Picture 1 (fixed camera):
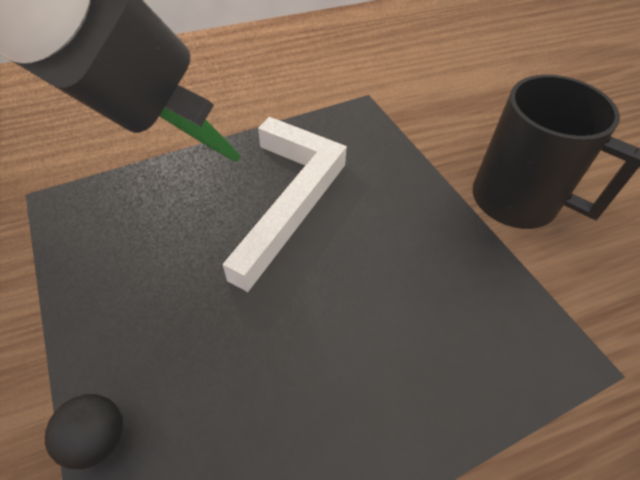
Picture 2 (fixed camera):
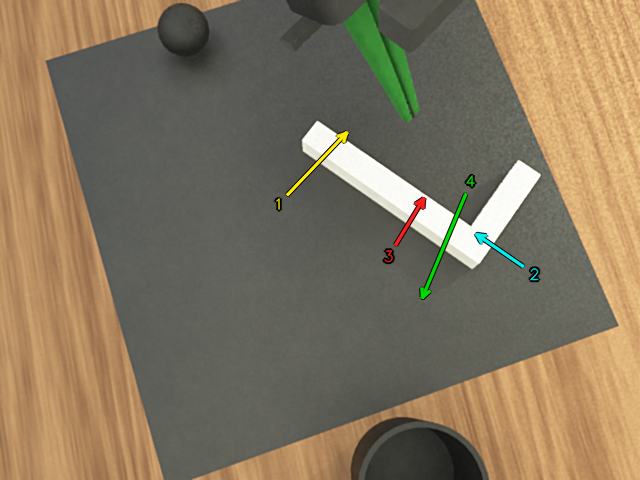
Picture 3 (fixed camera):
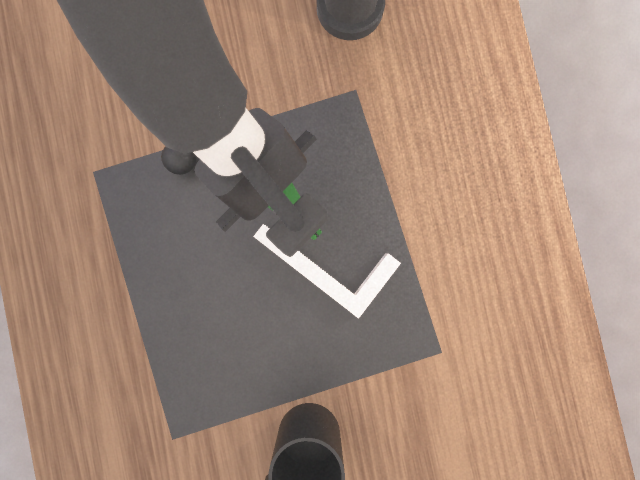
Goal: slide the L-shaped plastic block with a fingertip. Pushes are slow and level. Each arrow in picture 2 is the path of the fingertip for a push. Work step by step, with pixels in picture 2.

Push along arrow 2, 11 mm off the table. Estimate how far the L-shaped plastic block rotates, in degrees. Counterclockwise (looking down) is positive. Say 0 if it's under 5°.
Center of mass: [425, 197]
Path: [522, 266] to [476, 234]
Looking along the push, its line passes 1 mm left of the center of mass.
That leaves almost no lever to turn it.
Answer: 0
